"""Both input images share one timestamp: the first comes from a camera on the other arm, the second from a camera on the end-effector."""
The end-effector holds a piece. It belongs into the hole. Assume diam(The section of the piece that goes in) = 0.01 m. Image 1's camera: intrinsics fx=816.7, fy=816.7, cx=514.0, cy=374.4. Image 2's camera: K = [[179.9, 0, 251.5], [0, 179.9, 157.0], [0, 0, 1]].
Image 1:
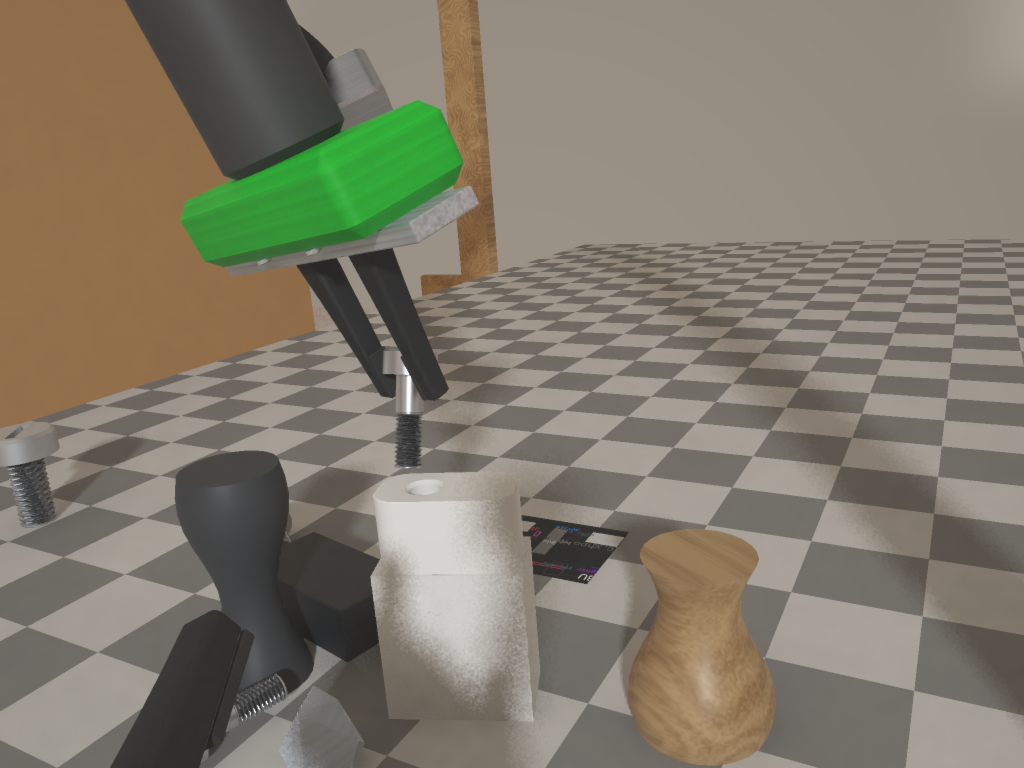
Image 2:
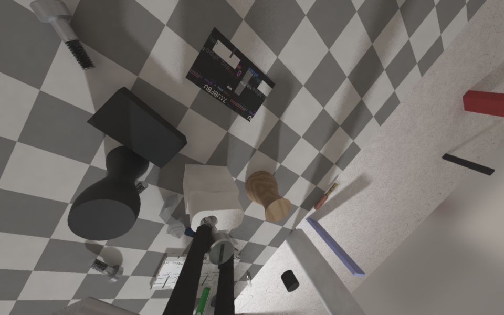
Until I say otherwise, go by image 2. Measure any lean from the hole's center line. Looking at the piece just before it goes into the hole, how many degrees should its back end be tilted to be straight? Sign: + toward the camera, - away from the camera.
-13°

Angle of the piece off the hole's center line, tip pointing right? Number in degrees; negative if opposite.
-8

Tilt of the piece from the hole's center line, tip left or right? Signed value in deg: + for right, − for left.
-8

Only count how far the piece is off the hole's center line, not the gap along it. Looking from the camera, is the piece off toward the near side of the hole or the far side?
Near side

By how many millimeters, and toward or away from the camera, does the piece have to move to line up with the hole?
7.0 mm away from the camera.

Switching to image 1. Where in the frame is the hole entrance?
[424, 487]

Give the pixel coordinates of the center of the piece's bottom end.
[408, 466]

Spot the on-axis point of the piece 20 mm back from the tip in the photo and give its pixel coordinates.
[409, 409]

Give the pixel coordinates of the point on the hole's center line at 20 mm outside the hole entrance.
[418, 432]

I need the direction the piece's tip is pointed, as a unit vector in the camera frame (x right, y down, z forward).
[-0.02, 1.00, 0.01]

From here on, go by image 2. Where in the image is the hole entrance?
[211, 221]

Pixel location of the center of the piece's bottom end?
[205, 222]

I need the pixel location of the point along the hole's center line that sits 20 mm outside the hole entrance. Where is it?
[215, 239]

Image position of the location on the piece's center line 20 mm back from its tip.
[212, 235]

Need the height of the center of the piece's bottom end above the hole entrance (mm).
5.5

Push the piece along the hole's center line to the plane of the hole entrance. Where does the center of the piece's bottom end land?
[204, 217]

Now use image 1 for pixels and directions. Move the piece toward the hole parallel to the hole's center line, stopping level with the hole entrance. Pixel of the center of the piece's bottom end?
[409, 481]
